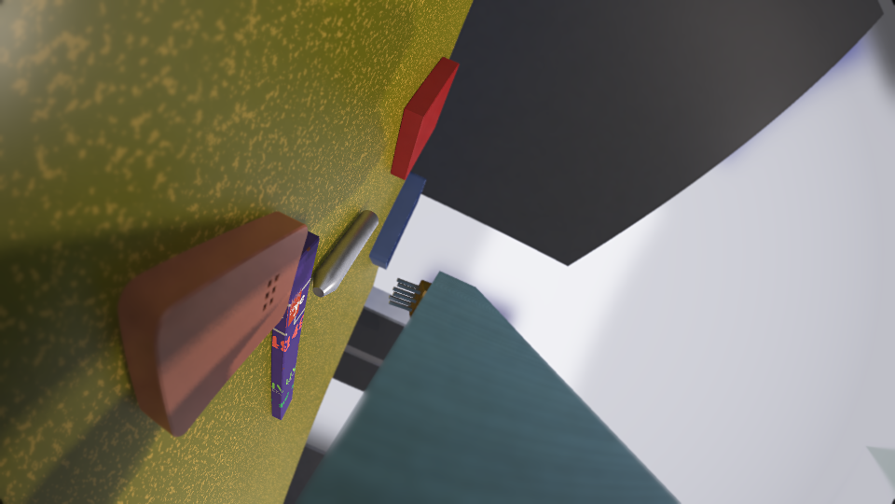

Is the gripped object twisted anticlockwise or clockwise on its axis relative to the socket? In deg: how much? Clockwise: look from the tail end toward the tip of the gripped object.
2° clockwise

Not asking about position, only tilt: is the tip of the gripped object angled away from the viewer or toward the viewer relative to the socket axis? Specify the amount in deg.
10° toward

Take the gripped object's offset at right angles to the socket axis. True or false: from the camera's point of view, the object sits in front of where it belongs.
False

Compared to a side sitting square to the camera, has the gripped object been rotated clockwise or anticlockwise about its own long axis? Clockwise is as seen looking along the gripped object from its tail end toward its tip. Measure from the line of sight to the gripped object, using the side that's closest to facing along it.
anticlockwise

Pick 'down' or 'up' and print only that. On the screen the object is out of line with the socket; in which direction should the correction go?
down

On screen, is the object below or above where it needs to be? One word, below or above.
above
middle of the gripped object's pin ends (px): x=393, y=290
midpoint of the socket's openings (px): x=270, y=292
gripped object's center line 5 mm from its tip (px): x=407, y=295
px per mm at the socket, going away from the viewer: 1.3
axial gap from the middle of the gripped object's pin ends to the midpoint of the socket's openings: 27.9 mm
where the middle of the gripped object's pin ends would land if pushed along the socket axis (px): x=317, y=255
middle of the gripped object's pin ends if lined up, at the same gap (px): x=372, y=342
